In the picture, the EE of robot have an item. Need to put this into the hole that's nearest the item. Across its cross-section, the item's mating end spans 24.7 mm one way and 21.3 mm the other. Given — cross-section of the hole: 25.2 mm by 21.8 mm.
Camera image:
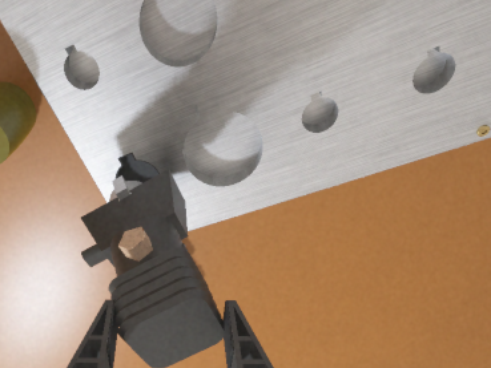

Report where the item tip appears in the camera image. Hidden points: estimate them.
(130, 198)

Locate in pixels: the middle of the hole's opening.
(138, 181)

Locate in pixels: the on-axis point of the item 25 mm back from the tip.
(140, 228)

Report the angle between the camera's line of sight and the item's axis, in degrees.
34.4

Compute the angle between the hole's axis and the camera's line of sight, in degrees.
29.8

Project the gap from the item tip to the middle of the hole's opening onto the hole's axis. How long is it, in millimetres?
9.5 mm

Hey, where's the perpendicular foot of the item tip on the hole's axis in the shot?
(136, 191)

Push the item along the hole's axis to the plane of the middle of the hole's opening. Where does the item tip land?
(132, 188)

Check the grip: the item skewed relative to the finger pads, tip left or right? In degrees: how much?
14.5° left

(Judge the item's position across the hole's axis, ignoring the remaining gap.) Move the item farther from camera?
No

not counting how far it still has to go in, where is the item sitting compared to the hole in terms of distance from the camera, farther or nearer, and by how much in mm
farther, 4.7 mm

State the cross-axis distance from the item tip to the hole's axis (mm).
5.2

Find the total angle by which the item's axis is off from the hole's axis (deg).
18.2
